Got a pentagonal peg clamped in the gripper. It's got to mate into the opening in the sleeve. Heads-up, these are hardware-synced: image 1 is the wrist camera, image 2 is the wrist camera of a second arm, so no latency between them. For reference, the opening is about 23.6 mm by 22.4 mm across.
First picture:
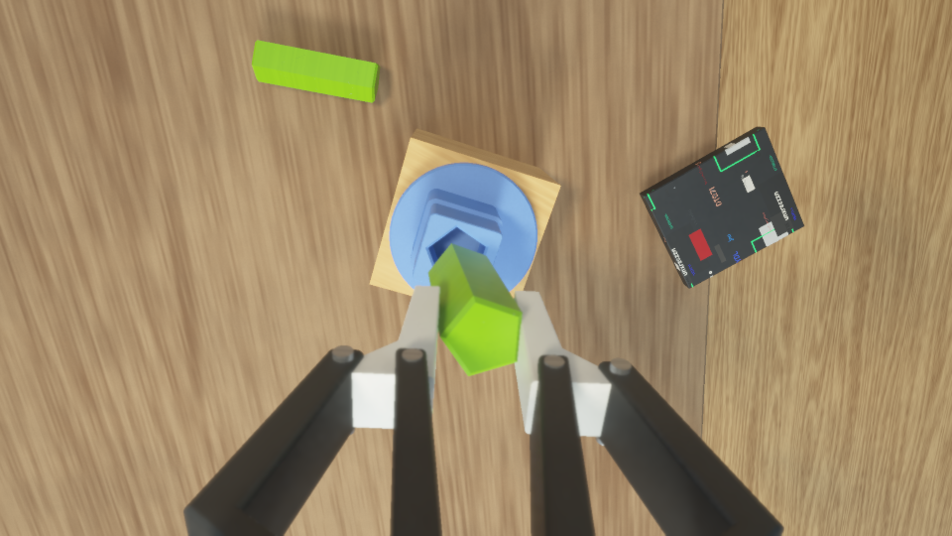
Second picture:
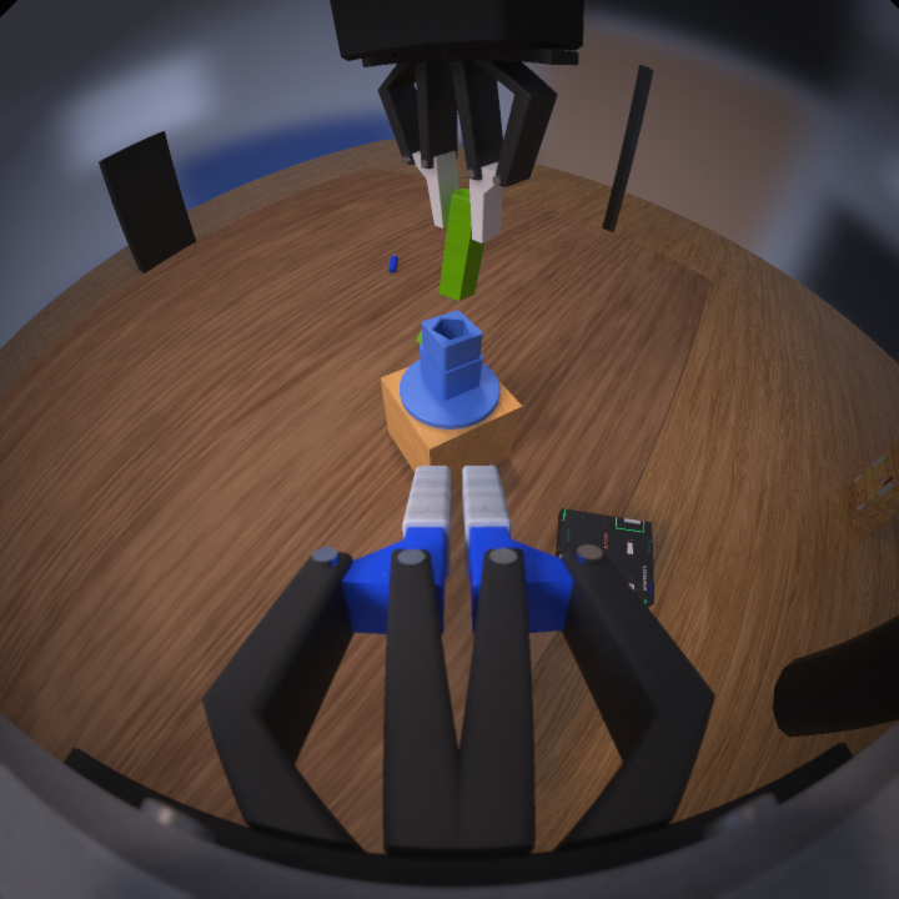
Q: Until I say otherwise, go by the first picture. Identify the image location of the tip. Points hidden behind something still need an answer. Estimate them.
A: (459, 272)
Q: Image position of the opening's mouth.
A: (457, 256)
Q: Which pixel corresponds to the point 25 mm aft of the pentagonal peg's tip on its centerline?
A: (467, 292)
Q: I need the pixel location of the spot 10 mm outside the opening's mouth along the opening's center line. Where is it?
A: (457, 264)
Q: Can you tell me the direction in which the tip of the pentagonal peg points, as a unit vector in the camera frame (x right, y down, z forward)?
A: [-0.13, -0.25, 0.96]
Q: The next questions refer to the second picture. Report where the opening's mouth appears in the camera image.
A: (452, 327)
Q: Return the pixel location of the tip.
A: (455, 292)
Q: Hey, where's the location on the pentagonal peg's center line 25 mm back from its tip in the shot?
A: (461, 257)
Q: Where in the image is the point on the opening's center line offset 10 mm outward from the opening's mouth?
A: (452, 314)
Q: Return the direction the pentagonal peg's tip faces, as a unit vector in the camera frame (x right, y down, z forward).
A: [-0.12, 0.54, 0.83]
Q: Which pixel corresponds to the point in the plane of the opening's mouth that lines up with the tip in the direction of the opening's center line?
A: (454, 326)
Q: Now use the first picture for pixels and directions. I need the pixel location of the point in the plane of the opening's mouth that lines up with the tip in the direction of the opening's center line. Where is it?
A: (457, 252)
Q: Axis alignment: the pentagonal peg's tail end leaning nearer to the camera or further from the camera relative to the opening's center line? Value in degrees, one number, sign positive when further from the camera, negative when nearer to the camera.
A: -2
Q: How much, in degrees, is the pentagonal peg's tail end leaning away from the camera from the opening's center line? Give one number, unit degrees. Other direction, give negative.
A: -2
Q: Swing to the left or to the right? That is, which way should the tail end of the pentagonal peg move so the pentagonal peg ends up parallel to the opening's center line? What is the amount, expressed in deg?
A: Left, 4 deg
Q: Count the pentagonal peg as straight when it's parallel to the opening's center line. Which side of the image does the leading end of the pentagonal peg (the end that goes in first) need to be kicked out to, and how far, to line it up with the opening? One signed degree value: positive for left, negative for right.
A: -4°
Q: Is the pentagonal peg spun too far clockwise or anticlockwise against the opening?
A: anticlockwise
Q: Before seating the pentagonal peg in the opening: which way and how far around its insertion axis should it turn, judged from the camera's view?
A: clockwise 14°
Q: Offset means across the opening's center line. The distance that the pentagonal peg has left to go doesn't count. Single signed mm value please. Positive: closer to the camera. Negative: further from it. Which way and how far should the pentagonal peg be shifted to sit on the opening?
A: -1.9
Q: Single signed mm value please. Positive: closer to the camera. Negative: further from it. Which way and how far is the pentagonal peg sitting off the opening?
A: 1.9
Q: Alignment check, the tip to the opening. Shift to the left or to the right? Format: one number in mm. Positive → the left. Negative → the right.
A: 0.3
